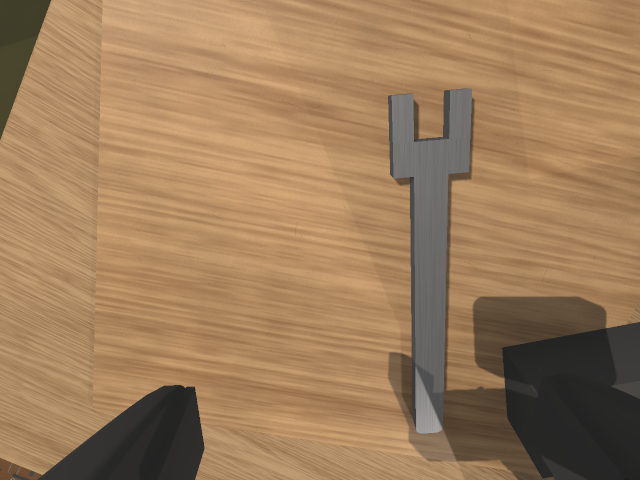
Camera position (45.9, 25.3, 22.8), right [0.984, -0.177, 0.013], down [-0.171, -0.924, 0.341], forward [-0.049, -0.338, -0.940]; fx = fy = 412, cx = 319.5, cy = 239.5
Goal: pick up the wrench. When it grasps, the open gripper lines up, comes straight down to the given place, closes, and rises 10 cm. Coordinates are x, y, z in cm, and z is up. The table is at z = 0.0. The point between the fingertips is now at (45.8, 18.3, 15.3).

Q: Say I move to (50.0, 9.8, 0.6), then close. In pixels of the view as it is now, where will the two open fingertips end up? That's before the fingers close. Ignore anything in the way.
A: (362, 338) and (483, 334)

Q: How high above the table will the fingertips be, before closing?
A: 0.6 cm

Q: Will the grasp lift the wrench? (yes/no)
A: yes

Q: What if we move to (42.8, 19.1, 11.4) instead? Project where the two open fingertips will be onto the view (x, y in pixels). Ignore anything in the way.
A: (131, 317) and (372, 310)

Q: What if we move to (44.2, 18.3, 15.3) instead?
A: (132, 427) and (464, 417)

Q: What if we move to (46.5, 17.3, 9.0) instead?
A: (267, 313) and (468, 307)

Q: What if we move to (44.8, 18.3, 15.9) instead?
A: (147, 445) and (502, 434)

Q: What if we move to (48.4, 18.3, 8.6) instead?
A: (311, 274) and (512, 268)

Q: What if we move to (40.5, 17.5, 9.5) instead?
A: (108, 340) and (312, 334)

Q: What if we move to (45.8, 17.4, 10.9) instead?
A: (242, 339) and (468, 332)
